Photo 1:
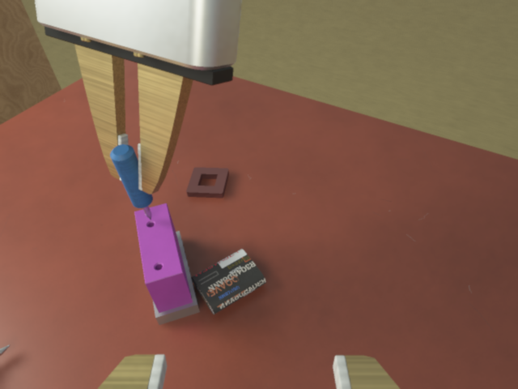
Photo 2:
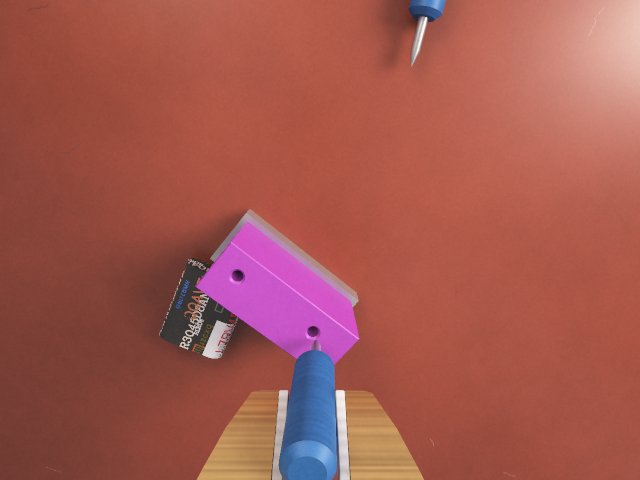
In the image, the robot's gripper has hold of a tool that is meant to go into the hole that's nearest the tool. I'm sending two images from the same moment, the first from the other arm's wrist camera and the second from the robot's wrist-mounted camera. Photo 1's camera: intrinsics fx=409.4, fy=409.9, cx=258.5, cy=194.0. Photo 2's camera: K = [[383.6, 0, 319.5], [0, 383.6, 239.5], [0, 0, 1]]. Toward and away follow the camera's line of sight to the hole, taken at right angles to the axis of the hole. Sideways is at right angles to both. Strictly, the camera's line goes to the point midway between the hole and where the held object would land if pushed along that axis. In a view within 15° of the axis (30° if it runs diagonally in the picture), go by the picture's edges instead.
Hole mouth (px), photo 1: [150, 224]
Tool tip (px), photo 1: [151, 219]
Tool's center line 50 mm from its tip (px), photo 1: [125, 161]
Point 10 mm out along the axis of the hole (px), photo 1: [146, 212]
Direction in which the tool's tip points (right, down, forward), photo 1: [0.06, 0.65, 0.76]
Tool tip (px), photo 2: [316, 339]
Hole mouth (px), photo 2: [312, 332]
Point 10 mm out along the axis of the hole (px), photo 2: [312, 348]
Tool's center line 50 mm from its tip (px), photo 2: [309, 444]
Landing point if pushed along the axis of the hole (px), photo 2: [316, 338]
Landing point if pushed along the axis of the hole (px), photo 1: [151, 221]

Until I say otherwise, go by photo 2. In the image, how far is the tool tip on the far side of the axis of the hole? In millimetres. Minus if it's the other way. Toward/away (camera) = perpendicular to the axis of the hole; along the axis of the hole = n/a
2

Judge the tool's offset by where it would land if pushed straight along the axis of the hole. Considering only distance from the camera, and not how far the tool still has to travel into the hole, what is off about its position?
It is too far from the camera

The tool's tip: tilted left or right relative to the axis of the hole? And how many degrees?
Right, 2°

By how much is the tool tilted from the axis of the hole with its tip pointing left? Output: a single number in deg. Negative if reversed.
-2

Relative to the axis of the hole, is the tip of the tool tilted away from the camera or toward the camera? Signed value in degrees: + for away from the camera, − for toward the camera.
4

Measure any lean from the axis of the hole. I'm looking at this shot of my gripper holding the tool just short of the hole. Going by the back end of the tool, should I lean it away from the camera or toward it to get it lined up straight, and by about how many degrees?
Away from the camera, 4°

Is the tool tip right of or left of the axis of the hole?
Right

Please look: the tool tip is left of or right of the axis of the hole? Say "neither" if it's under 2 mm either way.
neither

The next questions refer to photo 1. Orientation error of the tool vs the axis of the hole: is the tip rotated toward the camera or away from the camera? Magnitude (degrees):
Away, 4°

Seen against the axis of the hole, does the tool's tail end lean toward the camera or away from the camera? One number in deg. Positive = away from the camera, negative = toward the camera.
-4
